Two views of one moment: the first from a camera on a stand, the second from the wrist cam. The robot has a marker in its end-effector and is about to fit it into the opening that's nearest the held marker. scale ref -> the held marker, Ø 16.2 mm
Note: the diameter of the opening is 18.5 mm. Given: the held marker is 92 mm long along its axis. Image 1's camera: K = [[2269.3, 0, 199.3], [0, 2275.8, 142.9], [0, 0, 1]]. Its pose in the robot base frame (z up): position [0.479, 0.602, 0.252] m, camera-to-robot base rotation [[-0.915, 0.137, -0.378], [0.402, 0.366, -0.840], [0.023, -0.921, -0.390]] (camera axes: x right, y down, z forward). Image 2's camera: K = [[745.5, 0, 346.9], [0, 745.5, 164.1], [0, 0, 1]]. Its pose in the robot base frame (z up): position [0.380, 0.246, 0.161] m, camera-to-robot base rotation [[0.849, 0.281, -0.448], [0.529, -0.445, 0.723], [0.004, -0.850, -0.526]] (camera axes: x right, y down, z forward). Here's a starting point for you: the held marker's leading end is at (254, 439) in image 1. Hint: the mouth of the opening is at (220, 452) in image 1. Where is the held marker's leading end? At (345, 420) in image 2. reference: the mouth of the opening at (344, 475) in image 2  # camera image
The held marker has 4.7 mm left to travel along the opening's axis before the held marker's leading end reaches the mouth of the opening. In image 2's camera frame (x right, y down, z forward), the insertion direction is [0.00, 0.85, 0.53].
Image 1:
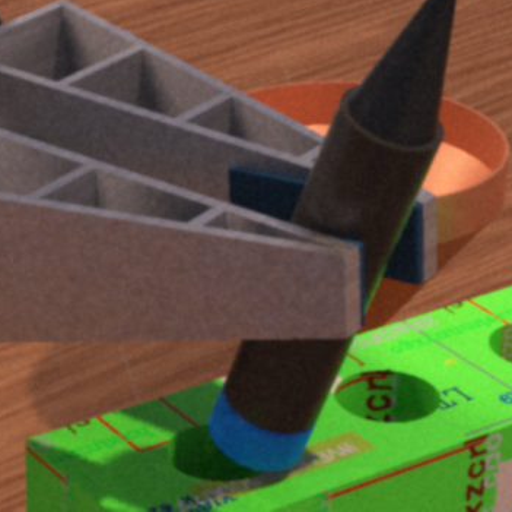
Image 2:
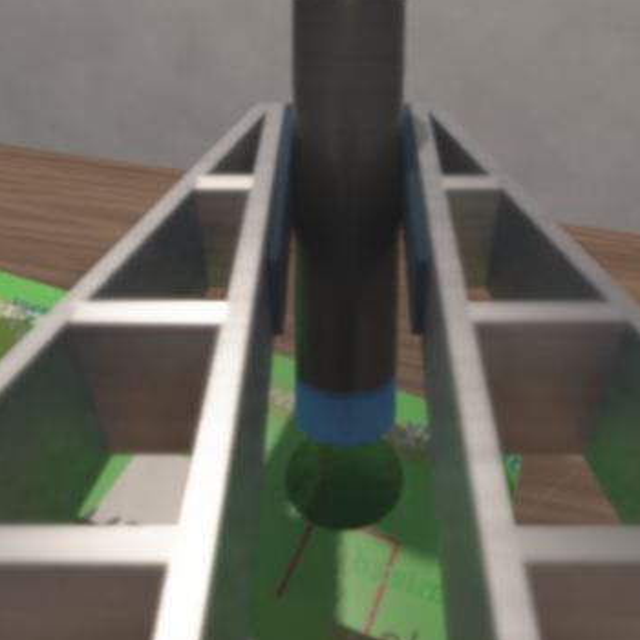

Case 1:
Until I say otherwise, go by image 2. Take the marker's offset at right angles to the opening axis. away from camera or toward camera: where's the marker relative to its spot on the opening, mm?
away from camera, 7 mm

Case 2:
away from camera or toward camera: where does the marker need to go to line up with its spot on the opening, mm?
toward camera, 7 mm

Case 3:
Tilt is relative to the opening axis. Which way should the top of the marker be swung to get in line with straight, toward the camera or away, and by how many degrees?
Toward the camera, 19.5°

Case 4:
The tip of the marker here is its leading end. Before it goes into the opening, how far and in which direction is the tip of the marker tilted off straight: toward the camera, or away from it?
19.5° toward the camera

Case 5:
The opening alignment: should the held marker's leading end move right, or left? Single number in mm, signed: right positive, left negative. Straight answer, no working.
0
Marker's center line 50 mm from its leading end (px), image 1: (356, 201)
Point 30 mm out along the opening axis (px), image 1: (225, 288)
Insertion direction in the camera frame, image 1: [-0.02, 0.92, 0.39]
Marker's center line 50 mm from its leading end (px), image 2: (347, 108)
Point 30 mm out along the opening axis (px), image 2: (344, 333)
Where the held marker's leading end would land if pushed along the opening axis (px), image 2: (345, 439)
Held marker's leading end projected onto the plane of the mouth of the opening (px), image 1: (253, 464)

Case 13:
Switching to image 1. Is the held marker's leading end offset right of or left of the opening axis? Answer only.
Right

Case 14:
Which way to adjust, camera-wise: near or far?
Far.

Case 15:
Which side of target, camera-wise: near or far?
Near.
